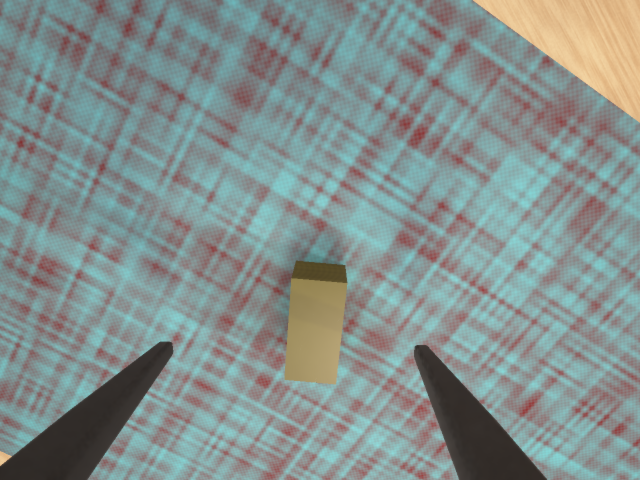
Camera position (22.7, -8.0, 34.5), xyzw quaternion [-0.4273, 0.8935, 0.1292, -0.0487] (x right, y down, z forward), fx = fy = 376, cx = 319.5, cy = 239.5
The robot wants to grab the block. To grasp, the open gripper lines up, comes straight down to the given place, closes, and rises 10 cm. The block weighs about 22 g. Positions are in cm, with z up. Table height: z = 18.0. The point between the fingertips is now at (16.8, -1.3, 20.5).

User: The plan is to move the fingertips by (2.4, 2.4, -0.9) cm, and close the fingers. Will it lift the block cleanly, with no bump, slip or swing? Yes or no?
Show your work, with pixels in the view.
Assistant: Open fingertips: (105, 329) and (333, 332)
Their height above the table: 1.6 cm
Way in: a finger hits the block at (335, 345).
Answer: No

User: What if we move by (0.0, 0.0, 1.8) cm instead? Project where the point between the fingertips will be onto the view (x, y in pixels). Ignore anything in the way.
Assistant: (288, 375)

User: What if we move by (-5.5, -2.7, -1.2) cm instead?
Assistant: (414, 385)

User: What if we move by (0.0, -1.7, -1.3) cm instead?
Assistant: (324, 312)

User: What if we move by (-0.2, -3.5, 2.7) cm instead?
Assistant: (366, 340)

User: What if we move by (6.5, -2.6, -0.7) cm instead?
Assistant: (237, 188)
